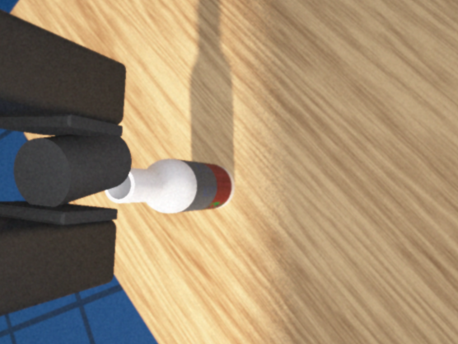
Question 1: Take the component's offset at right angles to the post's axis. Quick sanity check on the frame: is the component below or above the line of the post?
Above

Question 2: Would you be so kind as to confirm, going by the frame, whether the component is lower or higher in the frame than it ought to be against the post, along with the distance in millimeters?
Higher, 6.8 mm

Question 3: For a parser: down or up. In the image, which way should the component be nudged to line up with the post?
down

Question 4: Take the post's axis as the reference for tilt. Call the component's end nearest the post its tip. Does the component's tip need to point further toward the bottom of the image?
Yes

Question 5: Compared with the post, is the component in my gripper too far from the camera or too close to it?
It's too close to the camera.

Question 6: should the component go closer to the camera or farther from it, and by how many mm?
farther from the camera, 11.8 mm

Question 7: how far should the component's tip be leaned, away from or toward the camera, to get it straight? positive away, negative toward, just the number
-3°

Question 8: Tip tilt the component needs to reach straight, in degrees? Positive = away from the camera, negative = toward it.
-3°
